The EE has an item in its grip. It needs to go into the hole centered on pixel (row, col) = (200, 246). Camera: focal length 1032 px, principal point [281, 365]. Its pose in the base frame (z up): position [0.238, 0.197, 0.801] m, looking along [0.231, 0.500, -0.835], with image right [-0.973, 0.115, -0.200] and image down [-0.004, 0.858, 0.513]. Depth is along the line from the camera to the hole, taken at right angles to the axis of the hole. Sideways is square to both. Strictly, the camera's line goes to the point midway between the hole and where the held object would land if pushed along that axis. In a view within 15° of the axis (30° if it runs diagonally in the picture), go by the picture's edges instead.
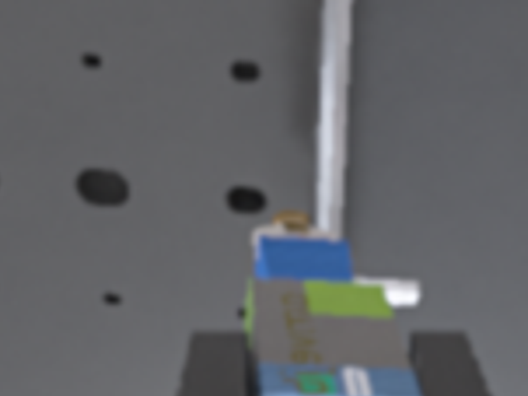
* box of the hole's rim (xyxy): [225, 186, 266, 214]
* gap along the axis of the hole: 7.1 mm
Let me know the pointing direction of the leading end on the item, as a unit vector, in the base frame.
[0.27, -0.05, -0.96]
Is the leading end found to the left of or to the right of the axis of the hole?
right
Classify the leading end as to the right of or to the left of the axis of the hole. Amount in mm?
right, 8.3 mm
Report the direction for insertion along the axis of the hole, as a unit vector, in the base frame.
[0.00, 0.00, -1.00]
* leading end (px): [291, 222]
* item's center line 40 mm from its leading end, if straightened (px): [232, 344]
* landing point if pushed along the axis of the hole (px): [299, 205]
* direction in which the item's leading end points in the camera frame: [-0.08, -0.54, 0.84]
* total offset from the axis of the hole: 9.2 mm
